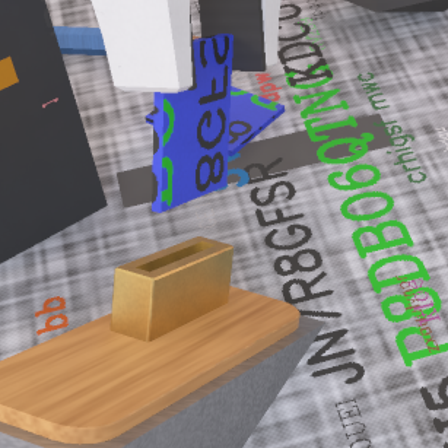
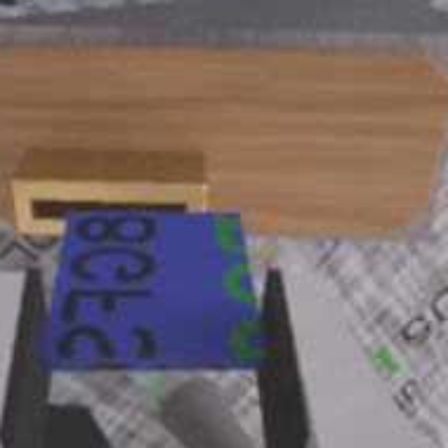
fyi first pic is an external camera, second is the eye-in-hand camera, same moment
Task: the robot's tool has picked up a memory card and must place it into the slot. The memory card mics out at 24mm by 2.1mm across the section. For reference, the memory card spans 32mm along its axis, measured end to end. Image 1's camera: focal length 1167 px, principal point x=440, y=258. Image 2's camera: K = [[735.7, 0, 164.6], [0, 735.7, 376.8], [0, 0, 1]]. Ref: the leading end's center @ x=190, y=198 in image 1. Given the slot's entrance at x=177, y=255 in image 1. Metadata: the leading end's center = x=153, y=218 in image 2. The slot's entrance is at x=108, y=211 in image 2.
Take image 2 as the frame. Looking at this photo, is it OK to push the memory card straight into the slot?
Not yet. Tilt the memory card's back end 3 degrees left, pivoting on its leading end. Shift the memory card 6.9 mm left and 8.4 mm to the far side. Then push it straight in.
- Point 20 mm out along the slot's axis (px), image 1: x=185, y=165
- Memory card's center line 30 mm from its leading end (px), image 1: x=195, y=50
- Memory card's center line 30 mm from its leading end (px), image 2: x=154, y=352
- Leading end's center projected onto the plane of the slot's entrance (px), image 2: x=159, y=171
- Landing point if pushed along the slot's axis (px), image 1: x=183, y=273
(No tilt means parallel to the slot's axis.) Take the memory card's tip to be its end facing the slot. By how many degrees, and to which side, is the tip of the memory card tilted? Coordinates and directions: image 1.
3° to the right
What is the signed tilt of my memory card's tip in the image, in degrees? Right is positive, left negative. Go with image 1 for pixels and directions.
3°
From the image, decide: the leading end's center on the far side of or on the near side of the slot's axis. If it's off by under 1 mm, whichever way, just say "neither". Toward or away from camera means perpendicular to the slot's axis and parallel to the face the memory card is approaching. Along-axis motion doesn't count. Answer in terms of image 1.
Near side
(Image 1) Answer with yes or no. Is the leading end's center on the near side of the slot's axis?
Yes
